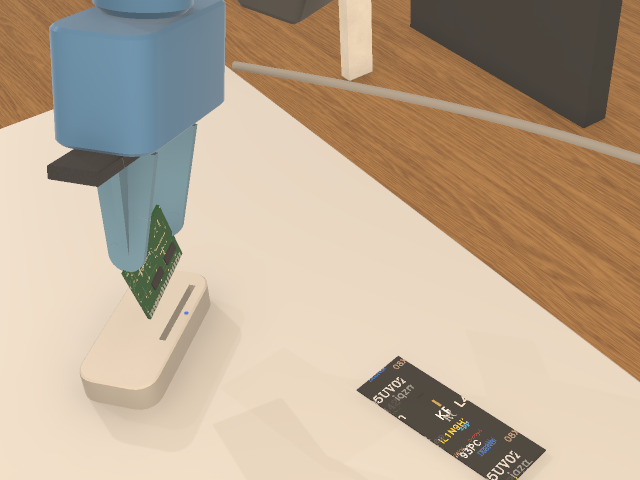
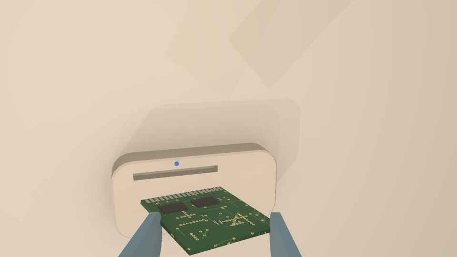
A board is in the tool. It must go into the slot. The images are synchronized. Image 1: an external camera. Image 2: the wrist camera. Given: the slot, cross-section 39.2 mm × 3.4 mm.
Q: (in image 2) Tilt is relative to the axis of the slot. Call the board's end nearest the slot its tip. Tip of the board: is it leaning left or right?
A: Left.
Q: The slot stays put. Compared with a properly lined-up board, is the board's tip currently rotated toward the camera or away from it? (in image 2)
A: The tip is rotated 7° toward the camera.
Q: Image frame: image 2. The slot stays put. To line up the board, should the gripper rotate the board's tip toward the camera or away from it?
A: Rotate the tip 7° away from the camera.
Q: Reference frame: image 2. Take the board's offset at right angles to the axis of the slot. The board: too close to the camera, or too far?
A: Too far
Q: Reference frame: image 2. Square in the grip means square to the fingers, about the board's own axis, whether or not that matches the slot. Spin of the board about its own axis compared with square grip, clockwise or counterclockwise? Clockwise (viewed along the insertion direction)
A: Clockwise
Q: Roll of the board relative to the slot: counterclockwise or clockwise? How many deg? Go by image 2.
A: Clockwise, 5°
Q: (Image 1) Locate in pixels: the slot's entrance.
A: (177, 311)
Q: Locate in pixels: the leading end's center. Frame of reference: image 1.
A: (165, 285)
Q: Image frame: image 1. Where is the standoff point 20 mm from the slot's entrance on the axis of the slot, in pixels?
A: (171, 280)
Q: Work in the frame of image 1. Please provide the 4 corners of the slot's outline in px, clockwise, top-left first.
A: (189, 284), (195, 285), (165, 340), (158, 339)
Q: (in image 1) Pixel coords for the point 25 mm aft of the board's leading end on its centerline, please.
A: (150, 257)
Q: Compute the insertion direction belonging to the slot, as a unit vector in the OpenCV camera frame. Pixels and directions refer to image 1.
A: [0.05, 0.77, 0.64]
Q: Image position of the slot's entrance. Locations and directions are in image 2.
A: (176, 172)
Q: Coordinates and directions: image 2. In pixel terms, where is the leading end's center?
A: (182, 194)
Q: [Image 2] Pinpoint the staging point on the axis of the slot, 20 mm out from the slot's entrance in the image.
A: (184, 189)
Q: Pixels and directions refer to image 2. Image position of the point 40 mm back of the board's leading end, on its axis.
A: (238, 238)
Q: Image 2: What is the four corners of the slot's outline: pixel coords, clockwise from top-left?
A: (133, 173), (217, 165), (217, 171), (133, 180)
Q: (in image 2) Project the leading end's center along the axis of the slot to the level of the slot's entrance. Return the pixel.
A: (177, 180)
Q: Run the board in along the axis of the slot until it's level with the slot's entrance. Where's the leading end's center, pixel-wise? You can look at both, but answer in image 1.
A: (170, 310)
